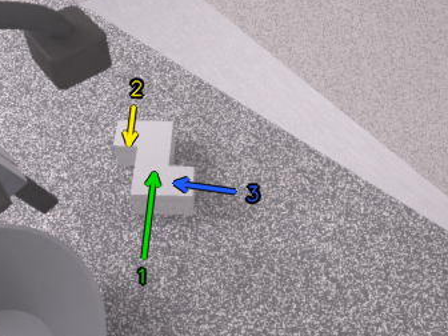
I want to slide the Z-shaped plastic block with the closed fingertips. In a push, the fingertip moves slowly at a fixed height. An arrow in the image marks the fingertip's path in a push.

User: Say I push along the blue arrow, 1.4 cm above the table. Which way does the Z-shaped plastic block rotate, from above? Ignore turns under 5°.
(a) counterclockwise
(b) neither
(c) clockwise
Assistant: c

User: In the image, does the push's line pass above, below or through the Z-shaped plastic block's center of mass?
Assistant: Below it

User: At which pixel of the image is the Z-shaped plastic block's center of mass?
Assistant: [154, 166]

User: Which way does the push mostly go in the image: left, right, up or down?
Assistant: left

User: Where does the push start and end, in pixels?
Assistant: From [234, 191] to [175, 183]
